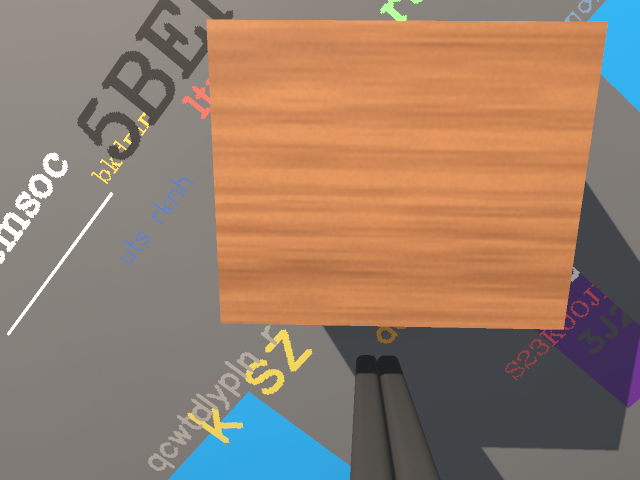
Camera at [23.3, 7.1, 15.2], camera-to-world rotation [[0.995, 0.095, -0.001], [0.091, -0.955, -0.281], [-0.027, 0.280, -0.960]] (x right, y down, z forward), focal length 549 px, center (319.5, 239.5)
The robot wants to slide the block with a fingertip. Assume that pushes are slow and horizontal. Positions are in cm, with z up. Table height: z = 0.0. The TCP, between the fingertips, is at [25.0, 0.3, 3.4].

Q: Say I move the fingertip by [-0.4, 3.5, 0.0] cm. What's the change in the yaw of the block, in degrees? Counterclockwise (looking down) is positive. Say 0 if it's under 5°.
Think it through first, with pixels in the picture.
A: The push goes from [376, 380] to [378, 239].
In the picture, it goes mostly up.
The center of mass is at [382, 159].
The push's line passes through the center of mass.
Pushing up, through the center of mass, slides it with almost no turn.
Answer: 0
